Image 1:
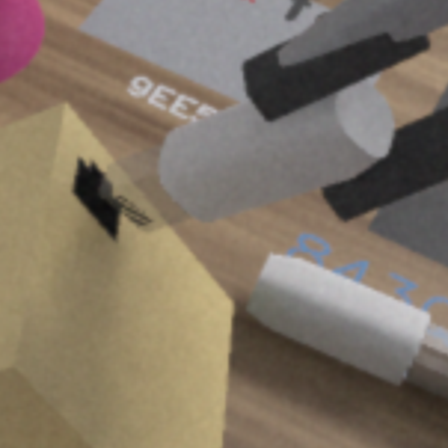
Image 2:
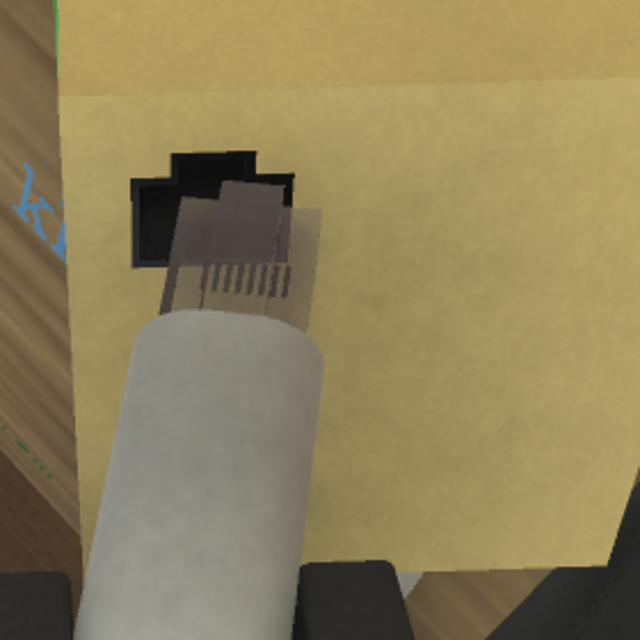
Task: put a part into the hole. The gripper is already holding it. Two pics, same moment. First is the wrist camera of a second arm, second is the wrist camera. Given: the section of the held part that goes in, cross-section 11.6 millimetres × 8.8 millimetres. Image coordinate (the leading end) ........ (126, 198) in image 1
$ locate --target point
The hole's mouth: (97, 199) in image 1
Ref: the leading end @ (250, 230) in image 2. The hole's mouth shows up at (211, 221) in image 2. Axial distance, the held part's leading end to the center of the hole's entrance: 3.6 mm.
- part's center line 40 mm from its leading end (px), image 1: (316, 132)
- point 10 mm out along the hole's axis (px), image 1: (149, 181)
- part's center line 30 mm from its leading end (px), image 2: (202, 524)
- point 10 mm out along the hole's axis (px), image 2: (219, 289)
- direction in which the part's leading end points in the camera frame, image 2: [0.16, -0.86, 0.48]
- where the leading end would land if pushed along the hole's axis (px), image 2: (246, 207)
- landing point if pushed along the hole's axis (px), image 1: (107, 205)
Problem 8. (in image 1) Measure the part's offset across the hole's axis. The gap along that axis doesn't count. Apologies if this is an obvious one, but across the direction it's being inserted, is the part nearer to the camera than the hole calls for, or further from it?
further
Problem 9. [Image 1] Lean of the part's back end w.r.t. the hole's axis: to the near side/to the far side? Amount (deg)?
near side, 16 degrees
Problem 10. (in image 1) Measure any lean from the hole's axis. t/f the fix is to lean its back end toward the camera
false
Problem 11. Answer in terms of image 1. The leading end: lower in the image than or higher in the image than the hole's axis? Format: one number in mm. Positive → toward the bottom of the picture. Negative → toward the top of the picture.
1.5
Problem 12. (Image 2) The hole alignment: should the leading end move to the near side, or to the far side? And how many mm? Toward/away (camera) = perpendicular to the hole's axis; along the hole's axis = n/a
far side, 0.8 mm
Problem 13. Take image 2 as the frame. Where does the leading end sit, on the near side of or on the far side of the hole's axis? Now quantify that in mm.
near side, 0.8 mm
